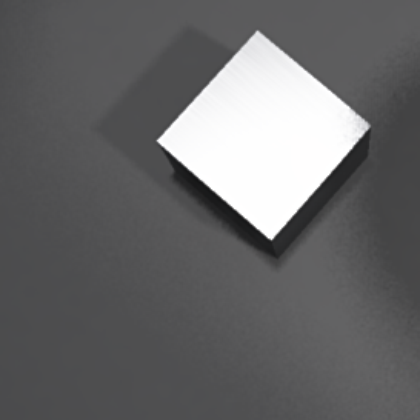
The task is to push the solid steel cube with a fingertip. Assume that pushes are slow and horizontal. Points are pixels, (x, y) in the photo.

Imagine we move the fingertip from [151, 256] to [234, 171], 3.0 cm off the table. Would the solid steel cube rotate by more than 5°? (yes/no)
no
